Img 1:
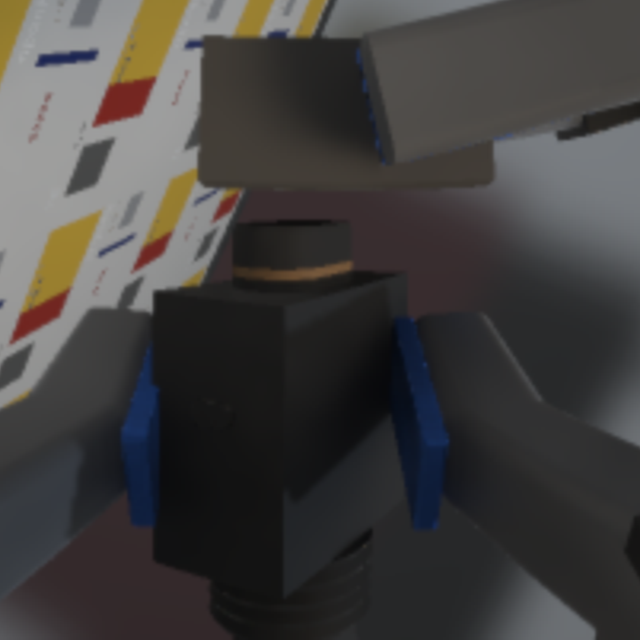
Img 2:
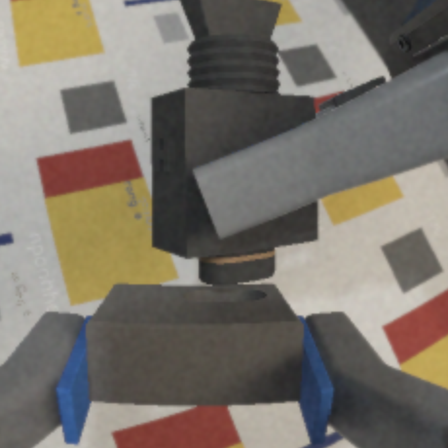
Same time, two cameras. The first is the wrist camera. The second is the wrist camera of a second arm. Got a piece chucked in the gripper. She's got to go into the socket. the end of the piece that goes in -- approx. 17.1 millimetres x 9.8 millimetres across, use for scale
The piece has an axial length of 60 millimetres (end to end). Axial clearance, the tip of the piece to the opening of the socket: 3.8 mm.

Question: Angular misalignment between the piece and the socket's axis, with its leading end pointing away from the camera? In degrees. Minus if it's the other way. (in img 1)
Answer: -0.7
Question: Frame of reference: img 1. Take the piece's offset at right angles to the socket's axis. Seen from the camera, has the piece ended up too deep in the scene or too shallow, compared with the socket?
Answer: Too shallow
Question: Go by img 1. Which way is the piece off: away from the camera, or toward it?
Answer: toward
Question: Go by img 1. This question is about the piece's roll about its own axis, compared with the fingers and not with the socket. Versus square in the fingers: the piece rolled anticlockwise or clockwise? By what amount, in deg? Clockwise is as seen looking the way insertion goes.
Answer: anticlockwise, 28.7°
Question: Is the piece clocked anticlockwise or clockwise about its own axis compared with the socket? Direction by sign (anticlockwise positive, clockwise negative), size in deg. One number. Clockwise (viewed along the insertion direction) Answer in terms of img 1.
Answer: 28.7
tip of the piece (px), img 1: (294, 223)
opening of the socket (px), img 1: (295, 190)
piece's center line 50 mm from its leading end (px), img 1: (290, 611)
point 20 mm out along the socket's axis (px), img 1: (294, 356)
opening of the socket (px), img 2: (225, 295)
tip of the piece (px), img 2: (237, 277)
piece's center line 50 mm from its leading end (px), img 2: (233, 43)
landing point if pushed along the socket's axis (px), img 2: (237, 294)
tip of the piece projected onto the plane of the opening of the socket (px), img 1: (294, 190)
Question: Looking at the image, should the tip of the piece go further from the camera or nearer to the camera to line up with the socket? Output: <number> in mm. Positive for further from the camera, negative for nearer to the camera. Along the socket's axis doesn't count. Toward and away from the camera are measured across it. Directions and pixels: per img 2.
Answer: -0.3
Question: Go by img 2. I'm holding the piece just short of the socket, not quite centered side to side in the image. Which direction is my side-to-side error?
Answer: Rightward.
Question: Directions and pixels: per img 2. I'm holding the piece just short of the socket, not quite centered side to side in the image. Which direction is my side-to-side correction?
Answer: Leftward.
